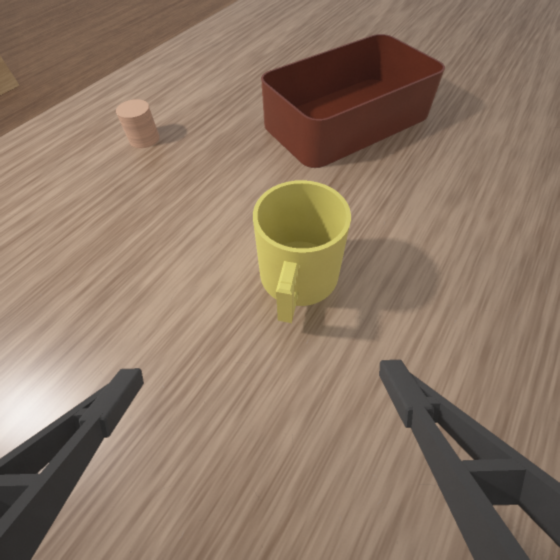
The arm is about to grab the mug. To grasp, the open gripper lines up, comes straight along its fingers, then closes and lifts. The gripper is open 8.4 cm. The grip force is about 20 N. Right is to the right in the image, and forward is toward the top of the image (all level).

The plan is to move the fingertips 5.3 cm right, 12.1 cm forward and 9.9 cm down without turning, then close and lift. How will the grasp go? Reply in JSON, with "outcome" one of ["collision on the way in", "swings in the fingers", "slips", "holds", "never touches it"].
{"outcome": "collision on the way in"}

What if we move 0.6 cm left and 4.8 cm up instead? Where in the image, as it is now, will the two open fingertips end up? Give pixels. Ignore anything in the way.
[48, 314] and [397, 302]

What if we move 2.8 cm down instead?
[166, 396] and [364, 390]

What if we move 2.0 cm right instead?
[198, 375] and [434, 367]

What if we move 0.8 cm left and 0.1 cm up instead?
[119, 375] and [356, 367]

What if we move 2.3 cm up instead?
[116, 352] and [395, 342]

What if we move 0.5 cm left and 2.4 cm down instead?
[152, 394] and [354, 387]

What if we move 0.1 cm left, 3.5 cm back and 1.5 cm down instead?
[133, 491] and [383, 483]

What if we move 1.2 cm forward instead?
[150, 345] and [374, 337]
